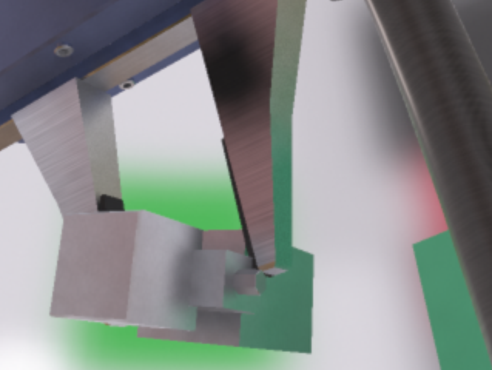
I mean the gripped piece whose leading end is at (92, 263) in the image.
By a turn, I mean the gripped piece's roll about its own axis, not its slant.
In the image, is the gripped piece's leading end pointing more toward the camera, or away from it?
toward
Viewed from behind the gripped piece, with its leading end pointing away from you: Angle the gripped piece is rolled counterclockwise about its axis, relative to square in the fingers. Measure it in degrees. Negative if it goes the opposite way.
18
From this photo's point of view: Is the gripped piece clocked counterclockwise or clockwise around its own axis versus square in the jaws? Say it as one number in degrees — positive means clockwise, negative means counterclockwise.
18
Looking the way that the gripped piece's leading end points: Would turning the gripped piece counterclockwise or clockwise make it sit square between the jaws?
clockwise
